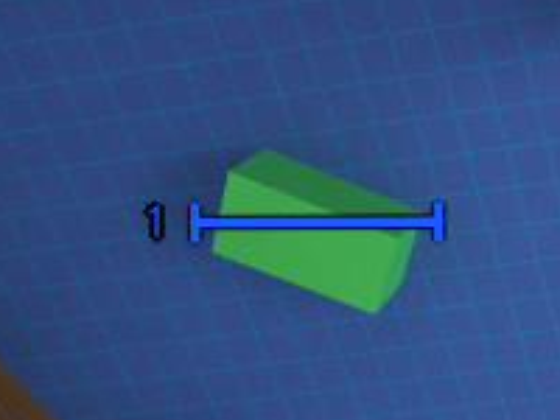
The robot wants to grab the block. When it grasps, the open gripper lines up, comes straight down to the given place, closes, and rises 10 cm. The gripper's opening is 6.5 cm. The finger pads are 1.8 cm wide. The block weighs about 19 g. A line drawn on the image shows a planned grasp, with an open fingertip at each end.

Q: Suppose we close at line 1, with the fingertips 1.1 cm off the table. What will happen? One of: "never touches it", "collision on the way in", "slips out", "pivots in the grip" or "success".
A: success
